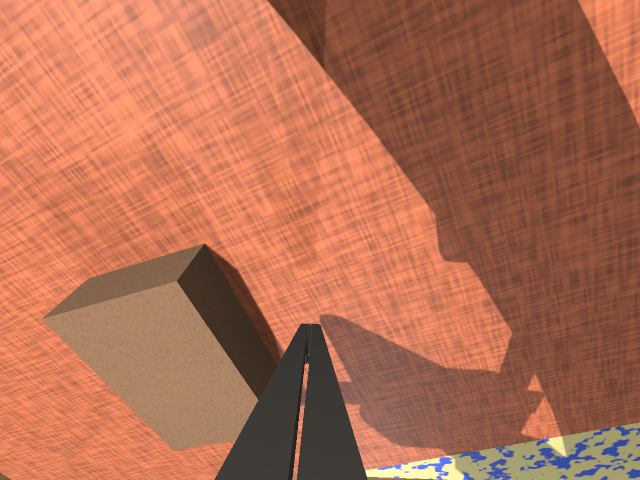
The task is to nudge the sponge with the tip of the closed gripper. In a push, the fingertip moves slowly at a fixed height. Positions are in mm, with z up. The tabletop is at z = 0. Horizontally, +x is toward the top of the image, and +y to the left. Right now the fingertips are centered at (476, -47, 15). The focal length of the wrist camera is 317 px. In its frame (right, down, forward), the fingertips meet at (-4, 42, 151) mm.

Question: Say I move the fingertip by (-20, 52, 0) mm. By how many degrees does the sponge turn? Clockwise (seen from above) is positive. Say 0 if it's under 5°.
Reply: 0
